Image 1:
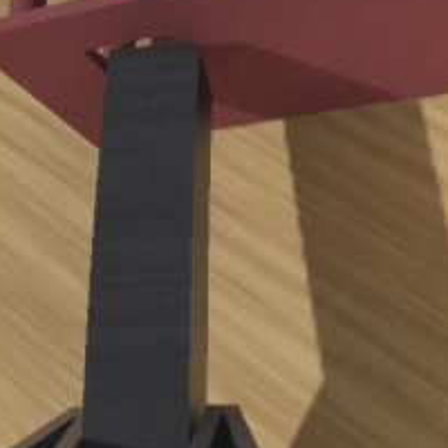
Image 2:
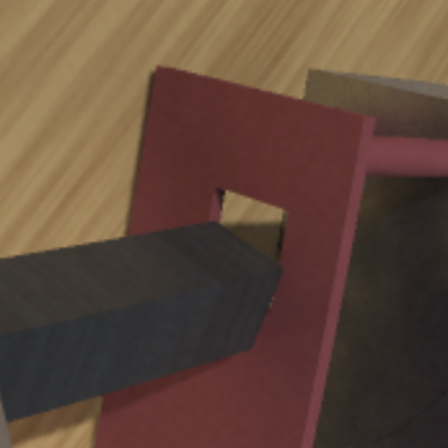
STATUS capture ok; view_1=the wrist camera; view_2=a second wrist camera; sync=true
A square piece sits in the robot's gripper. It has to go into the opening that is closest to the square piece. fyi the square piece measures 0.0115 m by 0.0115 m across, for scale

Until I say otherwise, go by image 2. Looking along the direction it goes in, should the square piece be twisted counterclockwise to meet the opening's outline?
Yes.
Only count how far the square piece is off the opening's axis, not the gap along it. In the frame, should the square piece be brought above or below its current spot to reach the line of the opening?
Above
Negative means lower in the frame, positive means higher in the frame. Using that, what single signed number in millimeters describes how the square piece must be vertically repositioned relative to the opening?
+4.2 mm
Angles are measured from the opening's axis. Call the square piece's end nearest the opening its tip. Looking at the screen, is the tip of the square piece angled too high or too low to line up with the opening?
Too high
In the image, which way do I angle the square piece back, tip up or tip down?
Tip down
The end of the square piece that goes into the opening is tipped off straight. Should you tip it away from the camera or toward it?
toward
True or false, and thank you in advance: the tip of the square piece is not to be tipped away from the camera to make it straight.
True
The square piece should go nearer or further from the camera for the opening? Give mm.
Further, 1.4 mm.
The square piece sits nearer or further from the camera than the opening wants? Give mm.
Nearer, 1.4 mm.
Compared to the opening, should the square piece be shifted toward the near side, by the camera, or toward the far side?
Toward the far side, 1.4 mm.
